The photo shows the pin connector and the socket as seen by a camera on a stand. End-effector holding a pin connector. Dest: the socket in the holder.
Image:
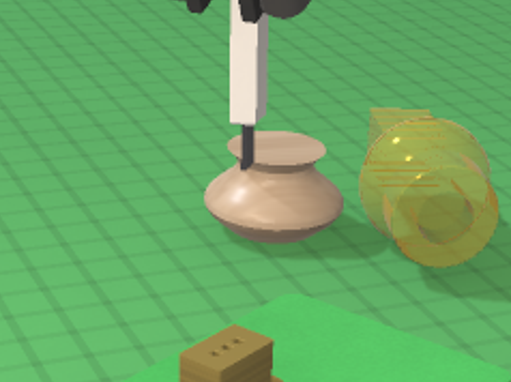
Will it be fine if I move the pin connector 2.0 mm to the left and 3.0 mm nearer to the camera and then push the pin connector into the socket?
Not yet. Tilt the pin connector's top 10° nearer to the camera, pivoting on its leading end. Roll it 28° clockwise, as seen from its top. Then make that move, and guide it straight in.
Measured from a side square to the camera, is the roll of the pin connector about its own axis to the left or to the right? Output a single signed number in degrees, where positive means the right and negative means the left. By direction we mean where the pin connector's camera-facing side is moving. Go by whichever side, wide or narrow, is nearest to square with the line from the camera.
-10
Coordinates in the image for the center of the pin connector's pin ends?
(247, 166)
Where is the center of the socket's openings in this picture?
(227, 346)
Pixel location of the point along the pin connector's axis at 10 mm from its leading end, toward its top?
(248, 92)
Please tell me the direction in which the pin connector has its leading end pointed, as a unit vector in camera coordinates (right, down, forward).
[-0.03, 0.94, 0.33]
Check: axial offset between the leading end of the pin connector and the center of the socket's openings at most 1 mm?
No
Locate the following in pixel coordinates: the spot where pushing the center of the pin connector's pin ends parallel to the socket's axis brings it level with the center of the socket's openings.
(241, 337)
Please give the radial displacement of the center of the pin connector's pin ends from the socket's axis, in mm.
3.6
